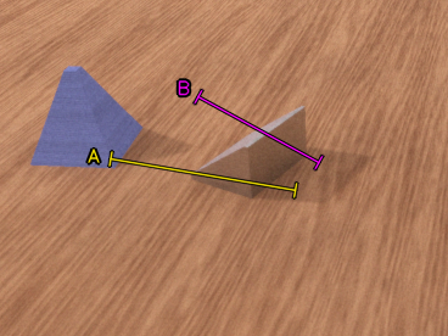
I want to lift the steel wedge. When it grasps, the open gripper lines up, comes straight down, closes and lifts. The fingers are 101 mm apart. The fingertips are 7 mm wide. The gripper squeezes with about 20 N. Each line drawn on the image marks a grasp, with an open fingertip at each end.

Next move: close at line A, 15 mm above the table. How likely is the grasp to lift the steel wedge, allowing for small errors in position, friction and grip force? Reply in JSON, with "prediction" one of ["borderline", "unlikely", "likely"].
{"prediction": "unlikely"}
